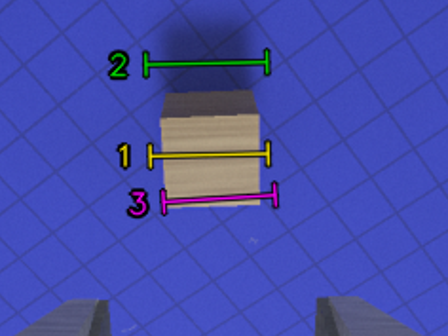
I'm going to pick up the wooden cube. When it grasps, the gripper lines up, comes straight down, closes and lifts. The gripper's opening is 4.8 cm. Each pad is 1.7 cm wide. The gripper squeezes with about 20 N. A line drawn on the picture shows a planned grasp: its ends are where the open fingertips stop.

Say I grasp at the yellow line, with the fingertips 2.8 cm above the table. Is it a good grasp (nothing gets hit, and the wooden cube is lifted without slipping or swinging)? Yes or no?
Yes
